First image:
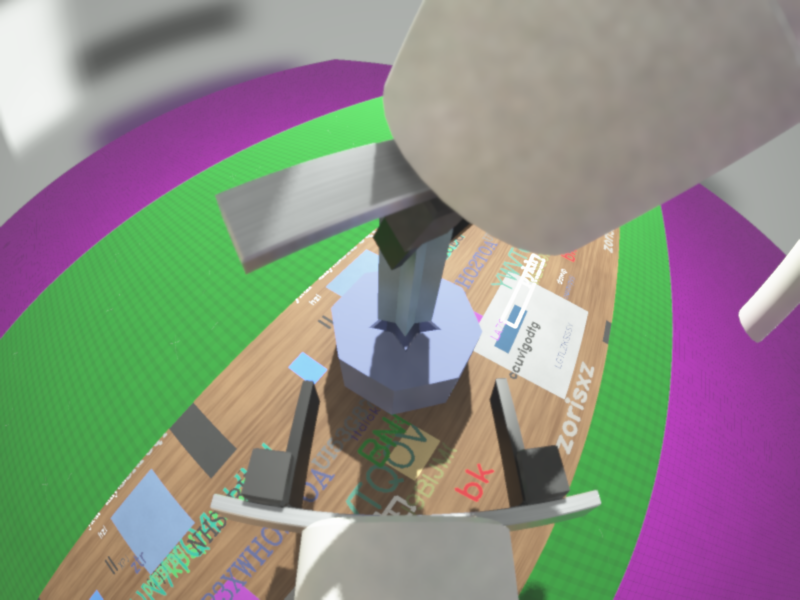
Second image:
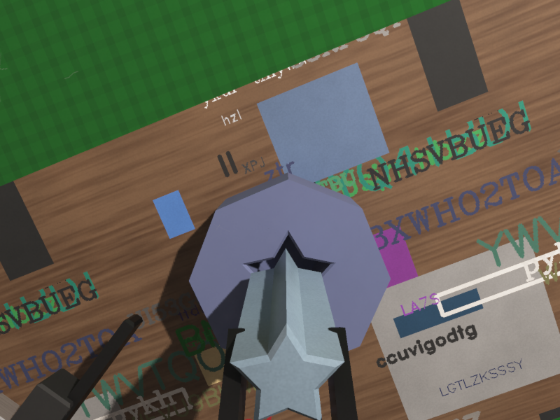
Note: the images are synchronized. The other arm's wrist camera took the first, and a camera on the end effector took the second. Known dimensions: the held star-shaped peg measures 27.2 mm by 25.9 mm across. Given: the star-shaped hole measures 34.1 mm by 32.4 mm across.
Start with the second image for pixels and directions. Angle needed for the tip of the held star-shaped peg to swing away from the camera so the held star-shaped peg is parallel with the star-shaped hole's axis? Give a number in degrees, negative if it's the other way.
0
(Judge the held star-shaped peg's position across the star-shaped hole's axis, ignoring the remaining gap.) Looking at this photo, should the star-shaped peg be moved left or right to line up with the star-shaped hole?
It should be moved right.
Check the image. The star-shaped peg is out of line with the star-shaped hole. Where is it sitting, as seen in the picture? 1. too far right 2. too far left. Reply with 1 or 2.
2
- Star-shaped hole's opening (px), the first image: x=405, y=319
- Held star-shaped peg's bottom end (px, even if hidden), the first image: x=404, y=314
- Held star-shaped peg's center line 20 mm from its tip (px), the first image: x=407, y=288
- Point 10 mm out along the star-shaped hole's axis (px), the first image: x=406, y=307
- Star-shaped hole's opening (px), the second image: x=288, y=278
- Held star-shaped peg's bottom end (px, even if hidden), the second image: x=286, y=282
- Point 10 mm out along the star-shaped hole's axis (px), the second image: x=288, y=286
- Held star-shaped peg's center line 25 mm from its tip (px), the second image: x=286, y=306
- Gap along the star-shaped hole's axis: 5 mm
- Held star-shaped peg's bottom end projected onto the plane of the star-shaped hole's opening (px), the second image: x=286, y=278
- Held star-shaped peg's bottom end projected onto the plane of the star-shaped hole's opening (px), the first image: x=403, y=320
